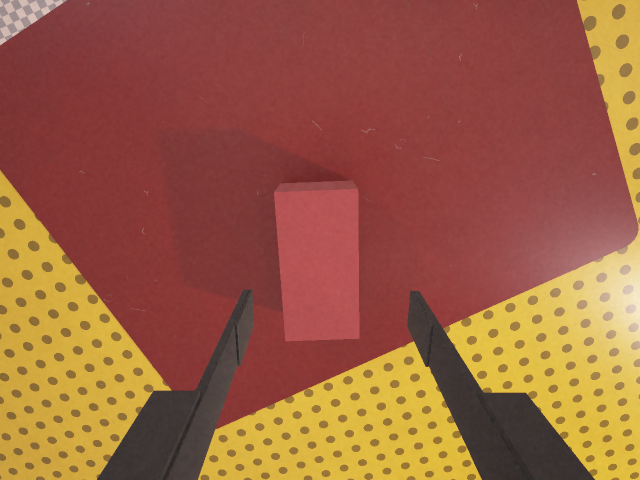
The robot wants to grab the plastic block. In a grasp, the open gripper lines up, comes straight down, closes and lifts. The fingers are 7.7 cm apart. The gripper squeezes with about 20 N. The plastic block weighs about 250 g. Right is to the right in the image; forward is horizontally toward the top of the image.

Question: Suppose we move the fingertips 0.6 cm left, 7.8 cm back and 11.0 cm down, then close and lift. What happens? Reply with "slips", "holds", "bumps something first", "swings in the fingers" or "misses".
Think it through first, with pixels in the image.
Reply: Open fingertips: (274, 329) and (364, 329)
Their height above the table: 1.3 cm
Way in: clear.
The fingers overlap it by 3.0 cm from their tips.
They meet a corner or a slope.
That's too steep for friction to hold.
Answer: slips

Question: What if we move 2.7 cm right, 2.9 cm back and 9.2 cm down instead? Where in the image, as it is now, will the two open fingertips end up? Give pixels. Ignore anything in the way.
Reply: (312, 284) and (412, 285)

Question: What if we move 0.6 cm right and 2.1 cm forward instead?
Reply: (264, 267) and (424, 268)

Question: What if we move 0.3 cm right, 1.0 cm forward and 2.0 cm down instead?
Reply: (264, 273) and (406, 274)

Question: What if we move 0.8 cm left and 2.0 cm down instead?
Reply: (244, 290) and (384, 291)

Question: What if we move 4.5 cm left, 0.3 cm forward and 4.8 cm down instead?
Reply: (194, 266) and (318, 267)

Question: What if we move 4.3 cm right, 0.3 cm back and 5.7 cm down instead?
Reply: (335, 269) and (453, 270)

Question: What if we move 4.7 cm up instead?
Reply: (231, 367) and (439, 368)

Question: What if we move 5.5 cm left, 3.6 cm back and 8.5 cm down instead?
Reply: (201, 297) and (304, 298)
